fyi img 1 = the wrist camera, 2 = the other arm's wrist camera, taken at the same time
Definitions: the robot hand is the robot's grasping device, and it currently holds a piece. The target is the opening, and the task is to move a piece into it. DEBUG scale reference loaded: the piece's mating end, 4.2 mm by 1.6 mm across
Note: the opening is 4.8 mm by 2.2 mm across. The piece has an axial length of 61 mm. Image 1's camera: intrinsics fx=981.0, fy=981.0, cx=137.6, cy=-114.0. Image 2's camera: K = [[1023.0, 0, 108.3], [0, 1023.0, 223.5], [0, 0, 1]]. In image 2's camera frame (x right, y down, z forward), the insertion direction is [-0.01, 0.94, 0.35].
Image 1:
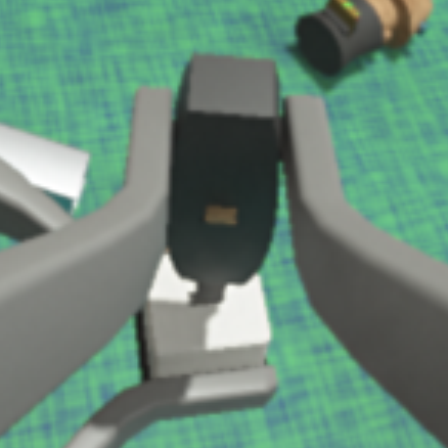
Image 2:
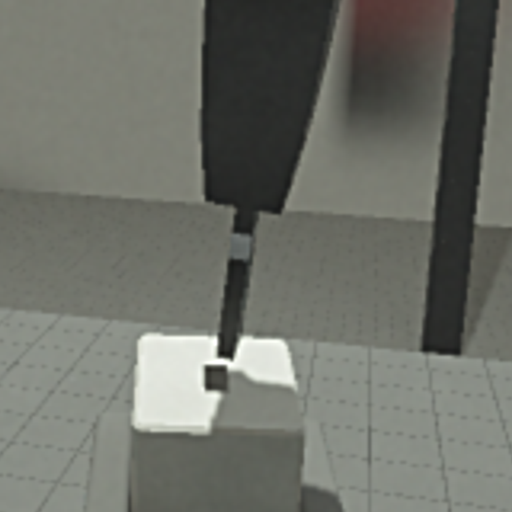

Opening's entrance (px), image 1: (204, 297)
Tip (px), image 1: (209, 296)
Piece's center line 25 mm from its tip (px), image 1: (216, 229)
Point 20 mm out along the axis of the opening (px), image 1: (211, 236)
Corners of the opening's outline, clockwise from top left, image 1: (187, 291), (220, 287), (222, 302), (189, 306)
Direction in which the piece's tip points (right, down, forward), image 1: [0.02, 0.64, 0.77]
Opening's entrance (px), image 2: (215, 378)
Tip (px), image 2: (228, 348)
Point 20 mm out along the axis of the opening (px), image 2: (227, 160)
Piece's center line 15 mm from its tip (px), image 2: (250, 187)
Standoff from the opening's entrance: 2.7 mm
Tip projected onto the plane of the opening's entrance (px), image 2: (226, 376)
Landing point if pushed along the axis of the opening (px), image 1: (208, 303)

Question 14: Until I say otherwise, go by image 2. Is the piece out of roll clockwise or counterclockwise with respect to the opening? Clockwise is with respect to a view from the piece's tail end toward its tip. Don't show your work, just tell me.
Clockwise

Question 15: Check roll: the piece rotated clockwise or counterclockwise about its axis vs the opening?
Clockwise

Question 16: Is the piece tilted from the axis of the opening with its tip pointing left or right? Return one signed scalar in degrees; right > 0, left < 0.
-4.1

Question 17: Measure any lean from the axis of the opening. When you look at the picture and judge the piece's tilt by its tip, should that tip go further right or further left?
The tip should go further right.

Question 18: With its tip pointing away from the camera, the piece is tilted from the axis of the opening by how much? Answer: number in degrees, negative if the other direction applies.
1.1
